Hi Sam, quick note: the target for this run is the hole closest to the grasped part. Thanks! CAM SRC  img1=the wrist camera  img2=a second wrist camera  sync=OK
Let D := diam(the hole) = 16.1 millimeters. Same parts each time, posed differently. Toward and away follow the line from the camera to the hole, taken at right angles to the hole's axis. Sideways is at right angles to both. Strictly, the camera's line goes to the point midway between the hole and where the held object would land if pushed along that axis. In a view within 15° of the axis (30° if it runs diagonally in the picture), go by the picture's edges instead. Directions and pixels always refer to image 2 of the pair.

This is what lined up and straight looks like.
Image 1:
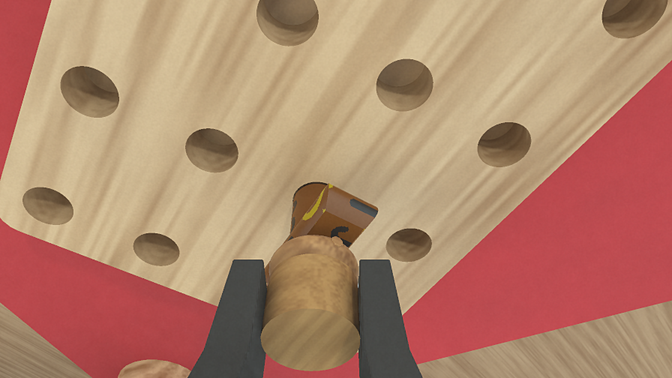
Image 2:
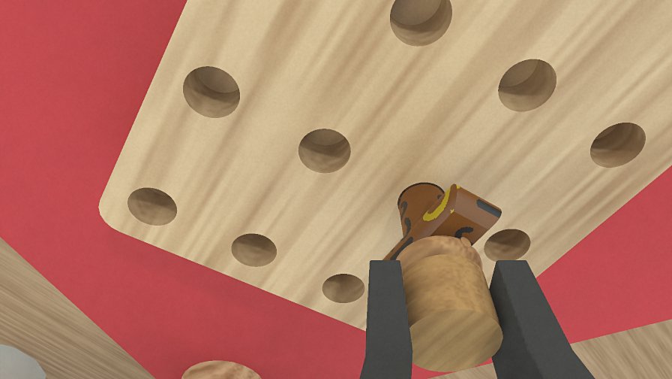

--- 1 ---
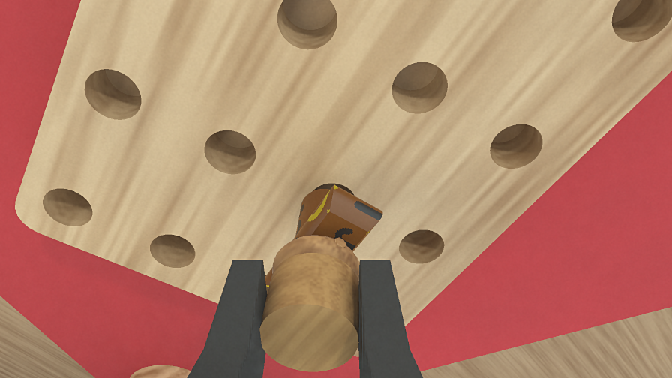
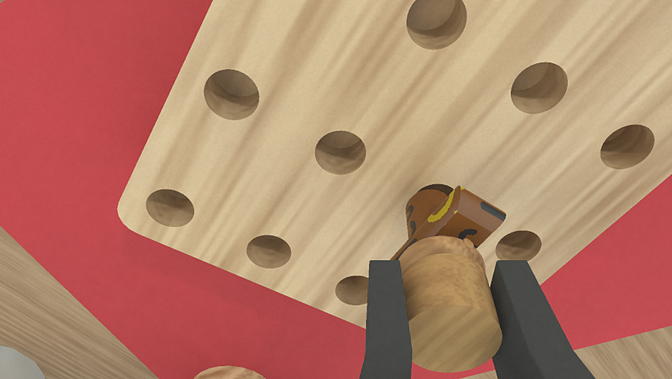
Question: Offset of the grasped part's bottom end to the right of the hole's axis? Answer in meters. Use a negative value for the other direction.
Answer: -0.002
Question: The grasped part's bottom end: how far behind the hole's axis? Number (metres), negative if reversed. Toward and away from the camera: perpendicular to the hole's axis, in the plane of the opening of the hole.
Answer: -0.001
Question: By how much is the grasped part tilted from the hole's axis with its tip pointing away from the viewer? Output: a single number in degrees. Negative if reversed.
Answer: 3
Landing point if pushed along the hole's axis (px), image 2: (428, 203)
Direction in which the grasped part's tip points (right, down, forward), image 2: [0.05, -0.55, 0.83]
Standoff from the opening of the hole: 0.003 m

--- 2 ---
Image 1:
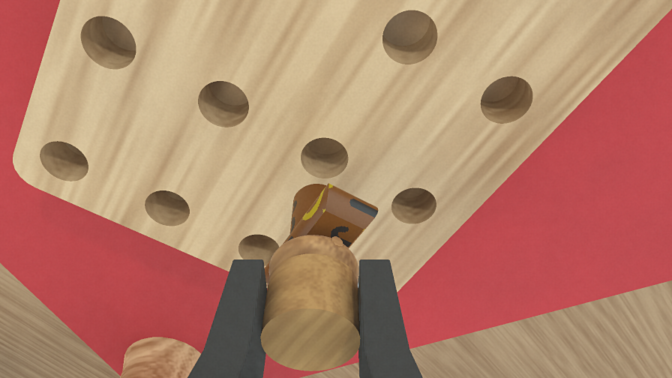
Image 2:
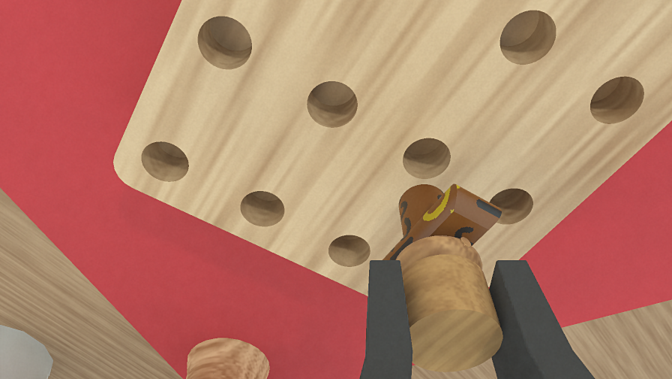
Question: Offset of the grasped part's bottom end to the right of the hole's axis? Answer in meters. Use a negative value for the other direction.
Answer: -0.005
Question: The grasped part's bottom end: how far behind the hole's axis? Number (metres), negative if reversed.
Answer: 0.008
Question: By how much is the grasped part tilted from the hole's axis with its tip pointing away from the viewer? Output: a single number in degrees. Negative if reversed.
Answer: -2
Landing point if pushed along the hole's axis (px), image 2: (417, 181)
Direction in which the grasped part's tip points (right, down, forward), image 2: [0.00, -0.60, 0.80]
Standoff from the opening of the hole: 0.012 m

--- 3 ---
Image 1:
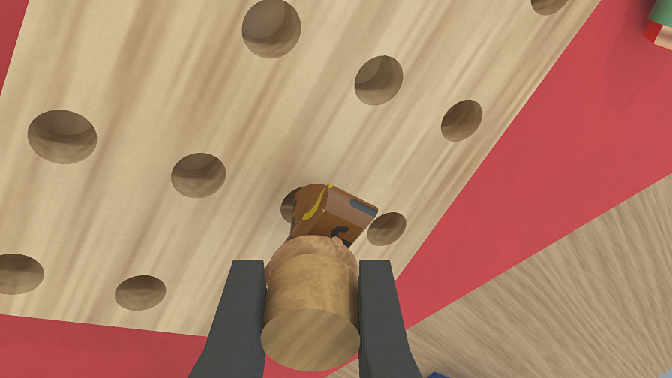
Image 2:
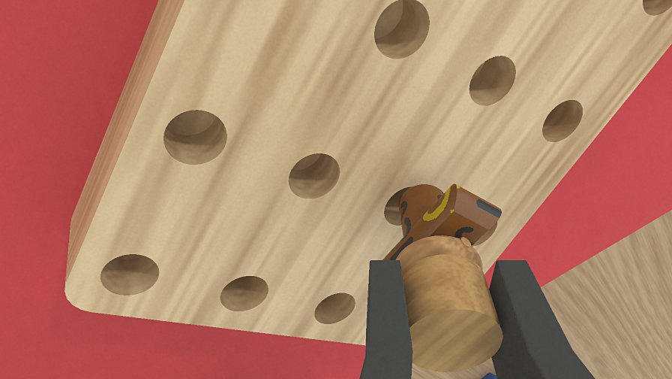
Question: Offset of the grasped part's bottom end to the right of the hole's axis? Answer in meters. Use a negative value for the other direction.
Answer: 0.005
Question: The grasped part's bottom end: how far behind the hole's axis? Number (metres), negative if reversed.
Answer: -0.001
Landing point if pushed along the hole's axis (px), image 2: (416, 195)
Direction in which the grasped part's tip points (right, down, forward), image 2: [0.00, -0.60, 0.80]
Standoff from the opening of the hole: 0.004 m
